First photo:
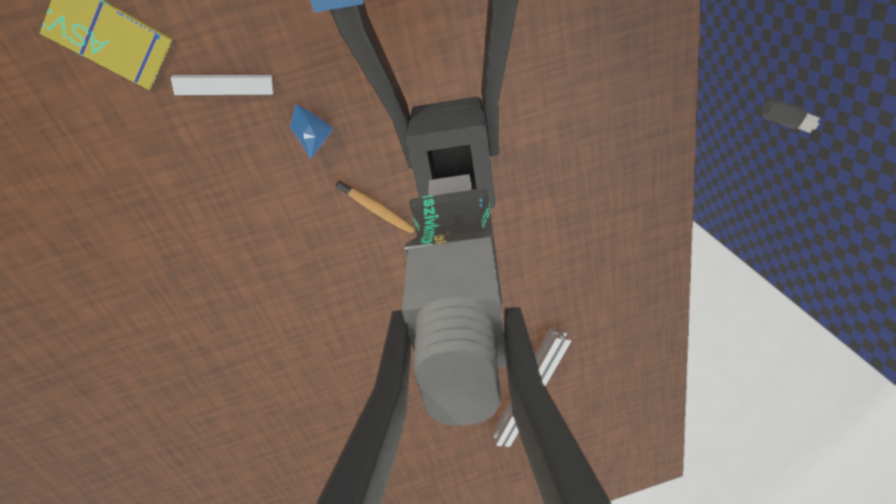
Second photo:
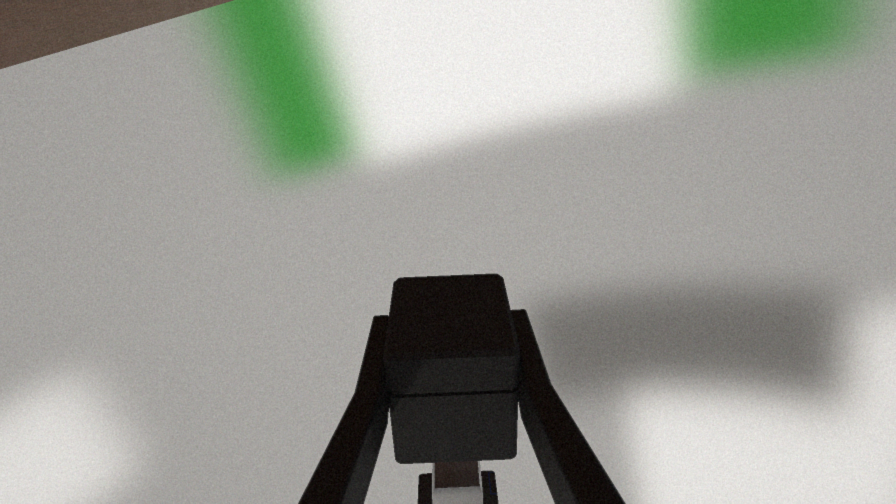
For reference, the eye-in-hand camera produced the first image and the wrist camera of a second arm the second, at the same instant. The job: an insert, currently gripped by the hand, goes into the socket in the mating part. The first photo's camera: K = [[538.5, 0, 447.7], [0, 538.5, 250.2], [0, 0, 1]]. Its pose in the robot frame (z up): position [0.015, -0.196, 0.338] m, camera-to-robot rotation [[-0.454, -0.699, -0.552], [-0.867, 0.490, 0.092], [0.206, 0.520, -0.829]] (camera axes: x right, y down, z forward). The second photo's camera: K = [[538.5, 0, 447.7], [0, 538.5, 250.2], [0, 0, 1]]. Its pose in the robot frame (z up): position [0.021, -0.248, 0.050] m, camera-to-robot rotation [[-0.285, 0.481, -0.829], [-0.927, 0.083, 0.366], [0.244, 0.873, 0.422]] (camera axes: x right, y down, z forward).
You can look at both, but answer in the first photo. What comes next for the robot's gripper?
It's lined up and straight, so slide it straight in.
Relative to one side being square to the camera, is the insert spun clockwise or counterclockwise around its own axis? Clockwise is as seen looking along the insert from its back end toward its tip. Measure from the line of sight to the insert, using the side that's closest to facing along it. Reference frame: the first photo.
Counterclockwise
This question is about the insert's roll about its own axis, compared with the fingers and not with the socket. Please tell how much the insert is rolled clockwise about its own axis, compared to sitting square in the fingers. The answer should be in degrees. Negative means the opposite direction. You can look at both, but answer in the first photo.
-7.5
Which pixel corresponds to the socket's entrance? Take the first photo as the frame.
[452, 174]
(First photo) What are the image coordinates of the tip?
[453, 199]
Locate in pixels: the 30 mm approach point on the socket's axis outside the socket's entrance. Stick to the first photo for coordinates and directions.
[453, 214]
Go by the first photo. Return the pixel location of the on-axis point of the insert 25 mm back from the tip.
[454, 238]
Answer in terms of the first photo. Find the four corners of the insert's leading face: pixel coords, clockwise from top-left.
[431, 180], [467, 174], [473, 217], [440, 222]
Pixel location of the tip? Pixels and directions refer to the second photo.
[456, 461]
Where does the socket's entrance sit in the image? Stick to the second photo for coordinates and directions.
[453, 410]
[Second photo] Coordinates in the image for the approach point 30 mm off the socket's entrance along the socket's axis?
[457, 486]
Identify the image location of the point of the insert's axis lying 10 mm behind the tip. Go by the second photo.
[457, 485]
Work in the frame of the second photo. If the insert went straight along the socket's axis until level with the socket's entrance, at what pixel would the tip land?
[453, 410]
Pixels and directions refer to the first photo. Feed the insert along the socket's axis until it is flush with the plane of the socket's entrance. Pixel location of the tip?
[452, 174]
